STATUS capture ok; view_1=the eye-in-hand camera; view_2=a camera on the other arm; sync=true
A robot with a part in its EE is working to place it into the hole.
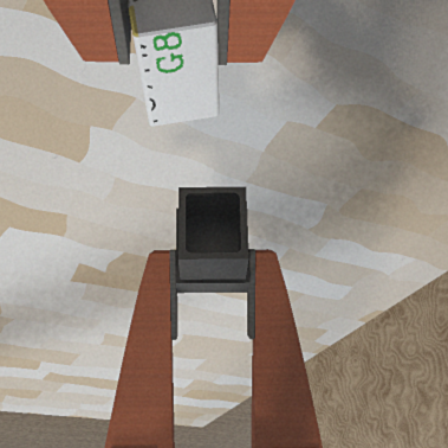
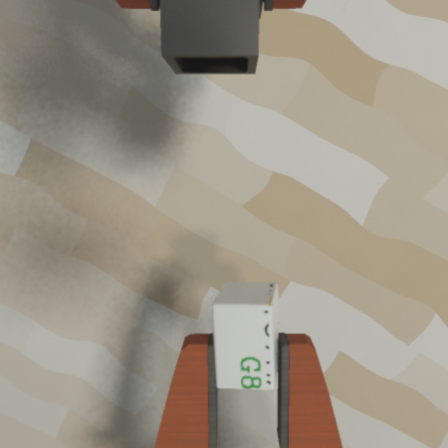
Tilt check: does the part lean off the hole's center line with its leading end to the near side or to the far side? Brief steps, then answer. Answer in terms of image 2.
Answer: If it were straight, the part would be seen about 106° from end-on
It's seen about 108° from end-on
Its tail end leans 108 - 106 = 2° to the far side, so its leading end points to the near side
So: Near side
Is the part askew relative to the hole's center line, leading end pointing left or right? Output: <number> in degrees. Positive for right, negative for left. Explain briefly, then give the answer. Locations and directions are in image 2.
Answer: Leading end at (246, 292)
20 mm back along its center line: (249, 358)
If it were straight, that would be at (246, 359)
The difference has a component of 2.9 px right
At about 3.44 px/mm, that's 2.9 / 3.44 = 0.8 mm
Its tail end leans asin(0.8 / 20) = 2° that way, so its leading end points left
So: -2
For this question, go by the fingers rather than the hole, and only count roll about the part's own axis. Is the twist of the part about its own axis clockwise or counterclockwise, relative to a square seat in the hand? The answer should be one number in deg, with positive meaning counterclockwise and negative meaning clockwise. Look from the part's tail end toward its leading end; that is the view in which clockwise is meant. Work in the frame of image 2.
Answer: 9
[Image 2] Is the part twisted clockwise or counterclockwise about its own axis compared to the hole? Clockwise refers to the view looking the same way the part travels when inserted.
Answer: Counterclockwise
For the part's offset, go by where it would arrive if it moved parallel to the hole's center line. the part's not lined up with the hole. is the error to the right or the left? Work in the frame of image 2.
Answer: to the right
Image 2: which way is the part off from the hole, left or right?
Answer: right
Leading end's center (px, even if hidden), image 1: (178, 88)
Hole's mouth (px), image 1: (213, 222)
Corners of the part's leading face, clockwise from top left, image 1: (140, 61), (204, 51), (218, 115), (151, 126)
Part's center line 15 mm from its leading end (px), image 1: (172, 33)
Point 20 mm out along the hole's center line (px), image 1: (213, 188)
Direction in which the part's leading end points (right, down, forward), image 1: [0.04, 0.34, 0.94]
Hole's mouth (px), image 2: (213, 65)
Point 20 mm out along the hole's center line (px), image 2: (213, 143)
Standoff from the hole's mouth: 61.6 mm
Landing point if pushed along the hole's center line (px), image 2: (247, 65)
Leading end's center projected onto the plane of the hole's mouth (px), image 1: (186, 223)
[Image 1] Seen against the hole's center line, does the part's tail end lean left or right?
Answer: Left
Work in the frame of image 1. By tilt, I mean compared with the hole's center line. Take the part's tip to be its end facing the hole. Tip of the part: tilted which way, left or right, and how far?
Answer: 2° to the right
